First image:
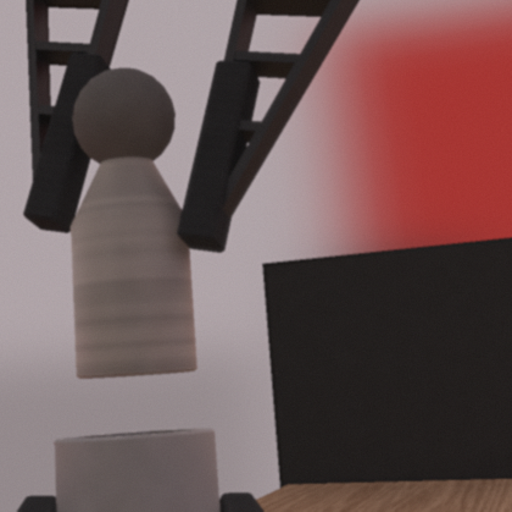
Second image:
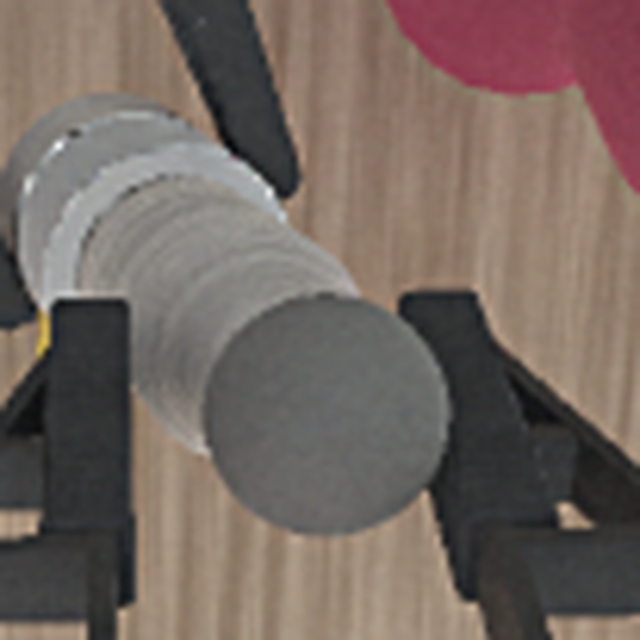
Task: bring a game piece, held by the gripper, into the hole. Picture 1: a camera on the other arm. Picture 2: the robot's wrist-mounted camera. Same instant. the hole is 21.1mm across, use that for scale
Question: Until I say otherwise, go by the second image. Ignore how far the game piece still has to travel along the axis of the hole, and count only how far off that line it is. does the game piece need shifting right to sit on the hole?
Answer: yes

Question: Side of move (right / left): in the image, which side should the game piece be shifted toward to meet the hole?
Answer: Right

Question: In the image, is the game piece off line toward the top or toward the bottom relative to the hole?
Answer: Toward the top

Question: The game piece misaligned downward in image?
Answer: No

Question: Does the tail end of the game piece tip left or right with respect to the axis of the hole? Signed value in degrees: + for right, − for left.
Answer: -1.2

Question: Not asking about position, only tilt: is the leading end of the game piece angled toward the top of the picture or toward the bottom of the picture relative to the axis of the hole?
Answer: down

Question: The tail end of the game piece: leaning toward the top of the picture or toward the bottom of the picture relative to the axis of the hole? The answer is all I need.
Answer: up
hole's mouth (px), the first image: [134, 433]
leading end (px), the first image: [137, 374]
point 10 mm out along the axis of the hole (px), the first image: [132, 374]
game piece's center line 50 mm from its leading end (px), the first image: [123, 94]
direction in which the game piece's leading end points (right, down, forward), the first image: [0.06, 0.98, -0.21]
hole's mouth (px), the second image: [171, 272]
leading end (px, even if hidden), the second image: [178, 278]
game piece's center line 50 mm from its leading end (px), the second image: [345, 434]
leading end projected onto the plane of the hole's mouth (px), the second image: [154, 253]
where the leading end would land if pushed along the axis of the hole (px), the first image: [140, 433]
